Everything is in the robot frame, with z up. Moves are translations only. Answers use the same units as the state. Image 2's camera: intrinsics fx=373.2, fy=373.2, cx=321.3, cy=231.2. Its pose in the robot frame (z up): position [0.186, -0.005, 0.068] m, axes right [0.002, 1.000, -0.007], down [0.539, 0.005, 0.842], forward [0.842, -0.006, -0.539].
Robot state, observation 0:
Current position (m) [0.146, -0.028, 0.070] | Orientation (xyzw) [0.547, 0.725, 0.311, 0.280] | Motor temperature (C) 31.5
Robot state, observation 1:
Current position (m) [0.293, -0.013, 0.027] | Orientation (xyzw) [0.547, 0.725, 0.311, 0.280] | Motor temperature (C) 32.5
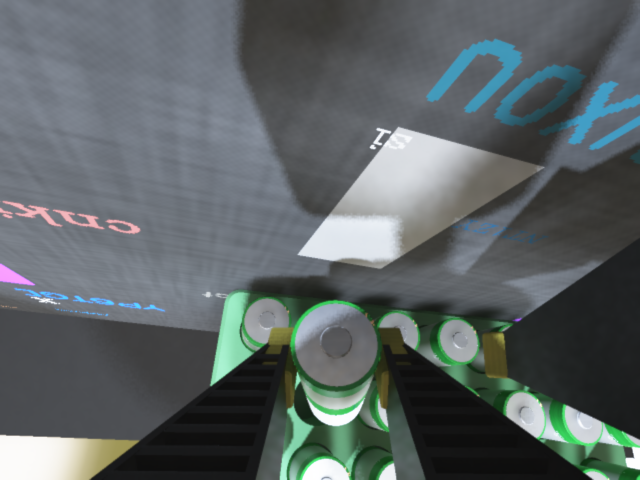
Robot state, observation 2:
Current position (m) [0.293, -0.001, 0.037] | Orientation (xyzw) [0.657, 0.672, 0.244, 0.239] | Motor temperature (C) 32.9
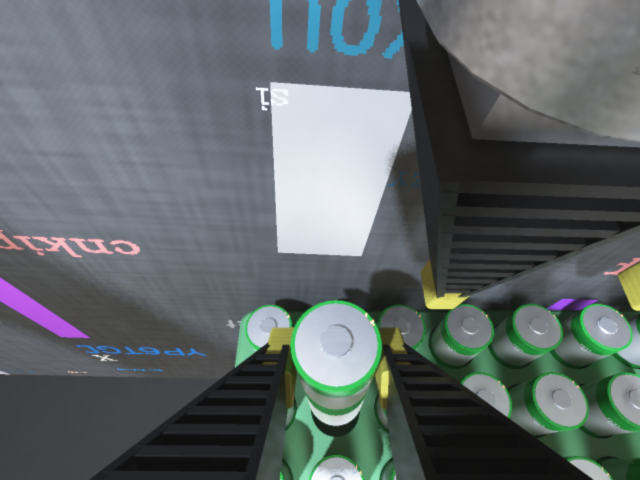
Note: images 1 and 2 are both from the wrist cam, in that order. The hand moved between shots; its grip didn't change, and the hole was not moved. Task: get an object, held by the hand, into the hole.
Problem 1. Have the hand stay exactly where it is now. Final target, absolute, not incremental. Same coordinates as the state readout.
[0.293, -0.001, 0.037]
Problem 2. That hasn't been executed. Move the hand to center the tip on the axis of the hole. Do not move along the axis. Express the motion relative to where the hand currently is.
[0.000, 0.000, 0.000]
